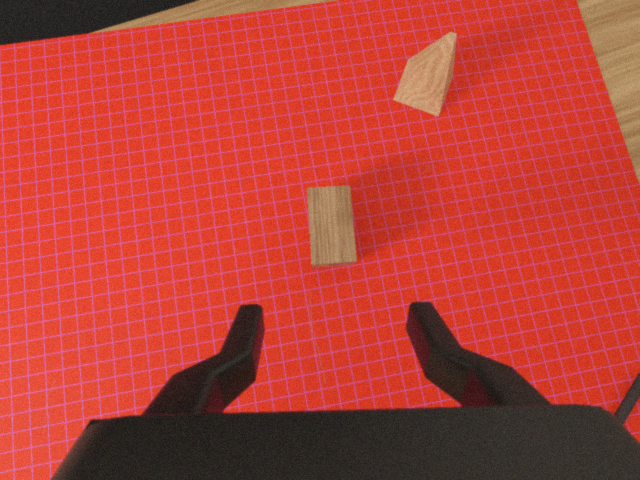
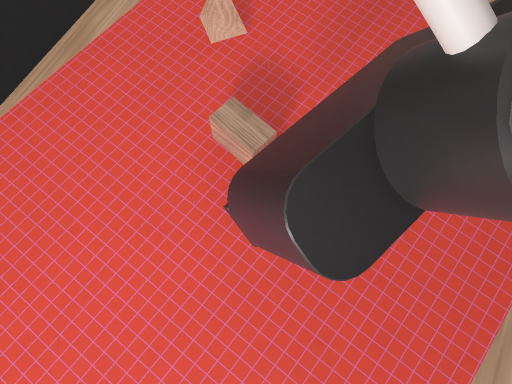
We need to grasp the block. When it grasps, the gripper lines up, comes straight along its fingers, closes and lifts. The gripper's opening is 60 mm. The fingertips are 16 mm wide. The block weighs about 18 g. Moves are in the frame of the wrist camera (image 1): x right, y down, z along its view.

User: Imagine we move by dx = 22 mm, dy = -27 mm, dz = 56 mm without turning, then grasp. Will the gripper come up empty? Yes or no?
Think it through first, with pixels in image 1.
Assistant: Open fingertips: [317, 250] and [416, 249]
Their height above the table: 12 mm
Way in: a finger hits the block at [312, 263].
Answer: Yes

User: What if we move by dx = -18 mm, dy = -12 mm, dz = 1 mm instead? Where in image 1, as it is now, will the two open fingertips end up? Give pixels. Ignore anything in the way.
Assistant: [222, 291] and [364, 289]
